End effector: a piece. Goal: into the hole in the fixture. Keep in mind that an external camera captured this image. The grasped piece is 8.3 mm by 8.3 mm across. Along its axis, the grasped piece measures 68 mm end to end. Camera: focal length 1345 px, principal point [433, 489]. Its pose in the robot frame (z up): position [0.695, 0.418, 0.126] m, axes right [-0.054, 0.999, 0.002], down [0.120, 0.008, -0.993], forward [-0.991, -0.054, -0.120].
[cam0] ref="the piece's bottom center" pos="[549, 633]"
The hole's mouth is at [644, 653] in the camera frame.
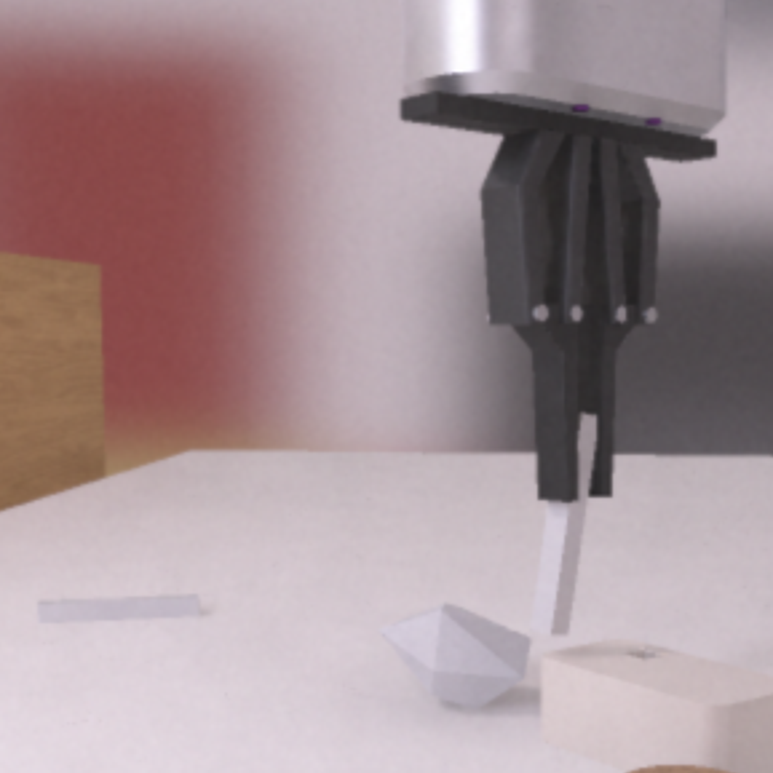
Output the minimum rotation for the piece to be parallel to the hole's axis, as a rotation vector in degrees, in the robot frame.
[8, 7, 0]

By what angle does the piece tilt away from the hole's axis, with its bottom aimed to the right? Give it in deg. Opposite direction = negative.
-7

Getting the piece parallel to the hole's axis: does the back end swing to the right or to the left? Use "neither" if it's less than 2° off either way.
left

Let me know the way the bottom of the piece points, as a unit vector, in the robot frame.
[0.12, -0.13, -0.98]

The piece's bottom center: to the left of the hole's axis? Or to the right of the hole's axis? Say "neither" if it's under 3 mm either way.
left

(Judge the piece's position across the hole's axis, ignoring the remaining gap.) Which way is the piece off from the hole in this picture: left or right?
left

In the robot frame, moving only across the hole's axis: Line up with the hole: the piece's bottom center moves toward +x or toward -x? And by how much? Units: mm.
Can't tell exactly from this view: probably between 4 mm -x and 9 mm +x. I'd look again from closer, or from another side.

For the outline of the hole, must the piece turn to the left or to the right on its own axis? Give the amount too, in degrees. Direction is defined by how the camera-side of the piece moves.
Can't tell exactly from this view: probably between 26° left and 20° right. A closer look or another angle would help.

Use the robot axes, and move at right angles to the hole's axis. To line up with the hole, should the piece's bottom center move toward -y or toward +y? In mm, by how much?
29 mm +y

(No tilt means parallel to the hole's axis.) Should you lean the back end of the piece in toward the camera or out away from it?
toward

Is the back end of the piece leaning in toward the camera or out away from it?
away

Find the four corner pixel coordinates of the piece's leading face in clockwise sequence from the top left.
[530, 630], [547, 631], [568, 635], [550, 635]

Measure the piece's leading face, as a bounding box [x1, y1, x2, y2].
[530, 630, 568, 635]

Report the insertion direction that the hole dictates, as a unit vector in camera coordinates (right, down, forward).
[0.00, 0.99, 0.12]

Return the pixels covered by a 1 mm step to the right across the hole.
3.3

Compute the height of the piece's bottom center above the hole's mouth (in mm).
6

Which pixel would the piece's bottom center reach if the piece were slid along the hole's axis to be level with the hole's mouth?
[548, 653]
